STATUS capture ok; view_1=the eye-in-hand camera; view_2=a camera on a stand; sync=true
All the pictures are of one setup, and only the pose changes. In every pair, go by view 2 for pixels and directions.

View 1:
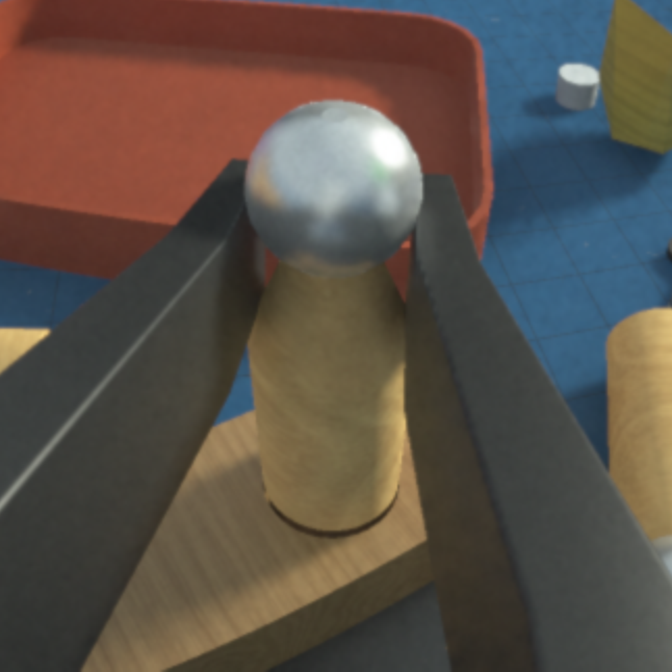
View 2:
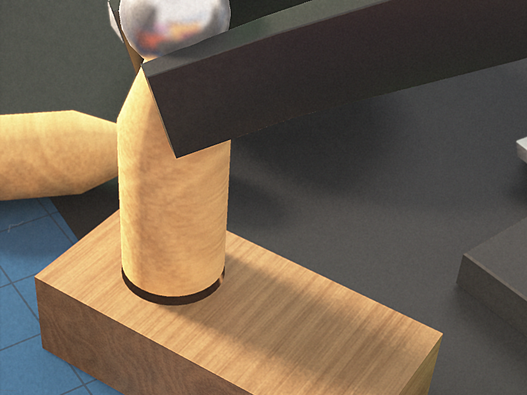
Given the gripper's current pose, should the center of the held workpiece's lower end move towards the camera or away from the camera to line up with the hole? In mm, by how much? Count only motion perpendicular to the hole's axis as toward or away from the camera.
0.0 mm
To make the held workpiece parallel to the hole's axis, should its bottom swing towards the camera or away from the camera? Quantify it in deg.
0 degrees
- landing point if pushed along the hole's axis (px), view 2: (173, 269)

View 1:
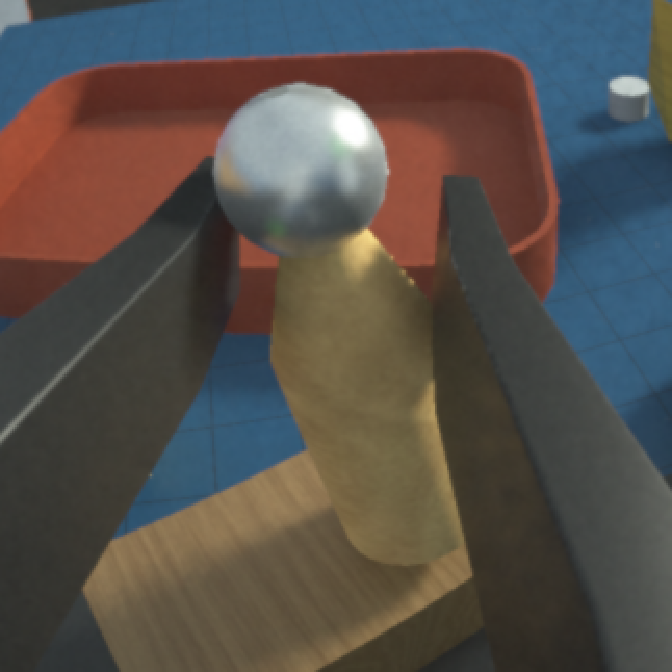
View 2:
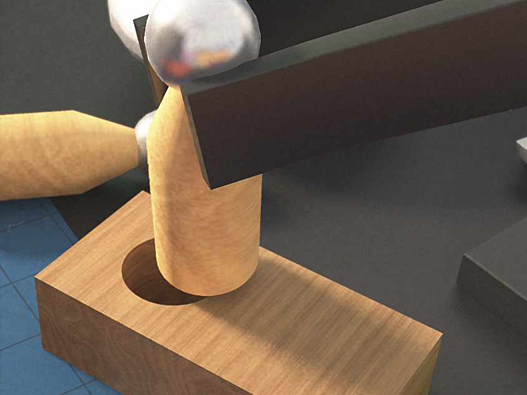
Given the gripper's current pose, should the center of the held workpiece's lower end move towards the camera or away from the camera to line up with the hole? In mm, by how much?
0.3 mm towards
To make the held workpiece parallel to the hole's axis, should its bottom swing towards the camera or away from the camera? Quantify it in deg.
10 degrees towards
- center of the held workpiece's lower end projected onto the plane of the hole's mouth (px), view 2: (207, 269)
